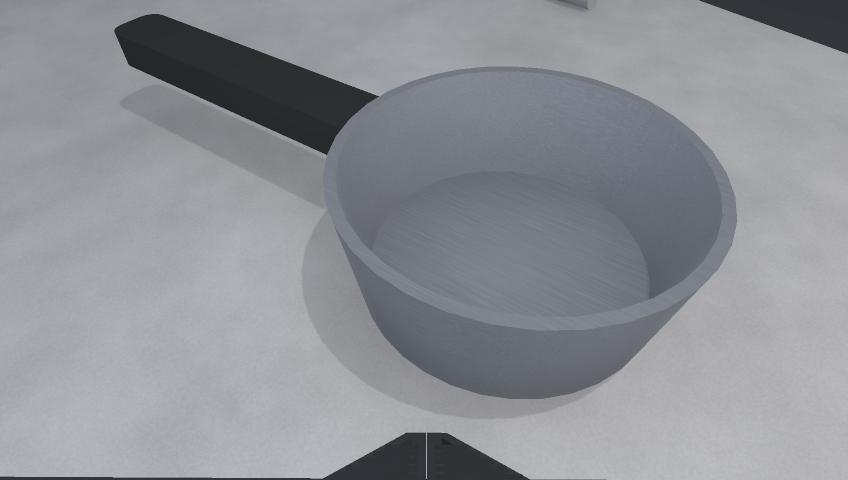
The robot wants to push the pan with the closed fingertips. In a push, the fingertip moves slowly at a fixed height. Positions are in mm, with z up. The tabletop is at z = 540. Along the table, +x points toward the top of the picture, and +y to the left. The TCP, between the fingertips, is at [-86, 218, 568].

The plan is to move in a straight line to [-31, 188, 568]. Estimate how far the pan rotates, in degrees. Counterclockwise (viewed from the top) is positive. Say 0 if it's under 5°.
19

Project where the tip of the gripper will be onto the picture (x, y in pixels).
[534, 248]

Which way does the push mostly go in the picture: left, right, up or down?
up

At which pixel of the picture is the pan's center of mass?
[478, 215]
